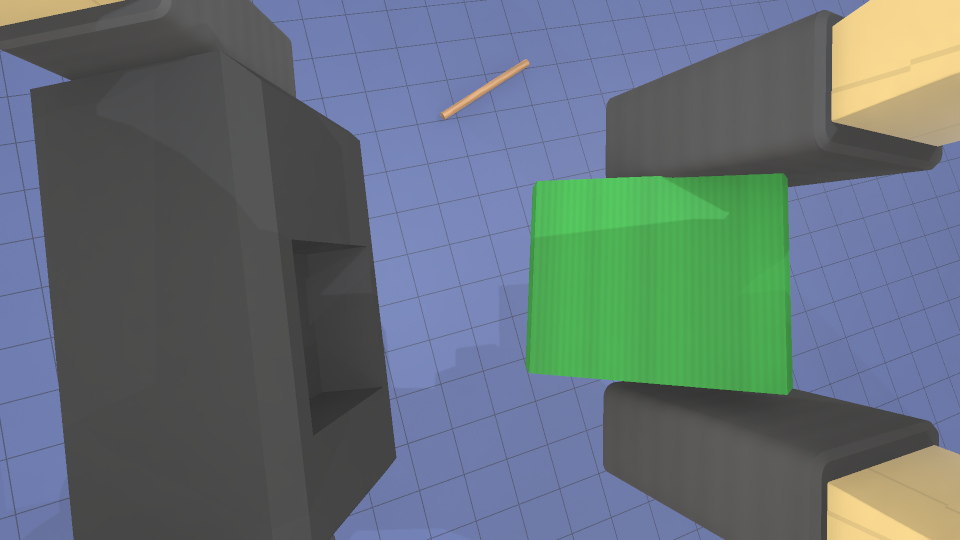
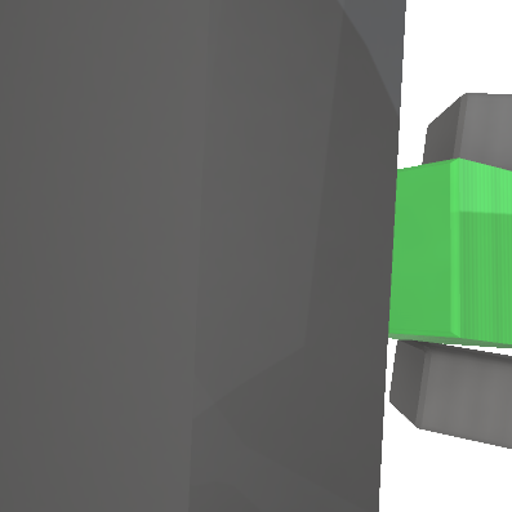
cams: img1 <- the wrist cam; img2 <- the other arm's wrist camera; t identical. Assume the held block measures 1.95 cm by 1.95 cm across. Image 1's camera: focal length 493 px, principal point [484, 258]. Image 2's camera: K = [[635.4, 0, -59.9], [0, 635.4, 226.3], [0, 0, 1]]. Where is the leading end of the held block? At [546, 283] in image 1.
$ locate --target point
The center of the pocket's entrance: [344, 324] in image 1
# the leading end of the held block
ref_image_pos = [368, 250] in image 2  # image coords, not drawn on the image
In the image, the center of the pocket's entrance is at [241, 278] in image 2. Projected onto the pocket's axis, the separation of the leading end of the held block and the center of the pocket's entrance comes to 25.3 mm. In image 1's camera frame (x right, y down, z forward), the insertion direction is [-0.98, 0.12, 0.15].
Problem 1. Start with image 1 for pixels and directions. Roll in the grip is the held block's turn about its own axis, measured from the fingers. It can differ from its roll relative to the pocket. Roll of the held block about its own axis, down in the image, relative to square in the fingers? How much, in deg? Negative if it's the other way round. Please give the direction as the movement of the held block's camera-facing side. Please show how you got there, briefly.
Across its leading end, its midline runs from [543, 360] to [549, 208]
Square in the fingers, that would run from [545, 359] to [547, 206]
So it's rolled about 8° up in the image
=> -8
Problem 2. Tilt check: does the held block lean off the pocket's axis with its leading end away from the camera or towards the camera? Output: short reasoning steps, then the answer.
If it were straight, the held block would be seen about 88° from end-on
It's seen about 79° from end-on
Its back end leans 88 - 79 = 9° towards the camera, so its leading end points away from the camera
=> Away
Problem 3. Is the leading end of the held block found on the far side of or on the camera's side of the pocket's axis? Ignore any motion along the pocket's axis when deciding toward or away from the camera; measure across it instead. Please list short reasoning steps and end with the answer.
Image 1: leading end at [546, 283], pocket at [344, 324]
Image 2: leading end at [368, 250], pocket at [241, 278]
Let g be the gap along the axis, d the offset away from image 1's camera, and s the offset downward in image 1
s ≈ -2.3 mm
In image 1 it looks 23.6 mm out along the axis: 0.91 g + 0.42 d + 0.01 s = 23.6
In image 2 it looks 14.3 mm out along the axis: 0.61 g - 0.79 d - 0.09 s = 14.3
Solving: g = 25.2 mm, d = 1.6 mm
=> Far side
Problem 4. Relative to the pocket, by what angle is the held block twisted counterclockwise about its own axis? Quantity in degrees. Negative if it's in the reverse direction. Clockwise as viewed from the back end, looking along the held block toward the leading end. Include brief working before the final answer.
Across its leading end, its midline runs from [543, 360] to [549, 208]
Matched to the pocket, that would run from [545, 359] to [547, 206]
So it's rolled about 8° clockwise
=> -8
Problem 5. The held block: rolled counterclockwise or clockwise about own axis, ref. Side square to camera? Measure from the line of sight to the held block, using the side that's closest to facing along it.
Clockwise
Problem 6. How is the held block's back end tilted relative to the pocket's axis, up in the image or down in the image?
Down
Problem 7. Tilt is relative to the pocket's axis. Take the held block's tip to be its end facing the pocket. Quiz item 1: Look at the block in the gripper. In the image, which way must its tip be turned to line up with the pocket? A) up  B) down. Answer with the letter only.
B
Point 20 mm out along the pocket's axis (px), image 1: [503, 307]
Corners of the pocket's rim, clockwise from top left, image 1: [291, 239], [367, 246], [383, 386], [313, 435]
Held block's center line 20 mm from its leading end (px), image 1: [730, 287]
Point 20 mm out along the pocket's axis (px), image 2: [357, 271]
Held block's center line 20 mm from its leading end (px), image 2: [481, 270]
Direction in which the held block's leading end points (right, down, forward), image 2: [-0.94, -0.14, -0.31]
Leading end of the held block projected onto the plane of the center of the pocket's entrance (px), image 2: [227, 254]
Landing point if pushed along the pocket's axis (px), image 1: [348, 306]
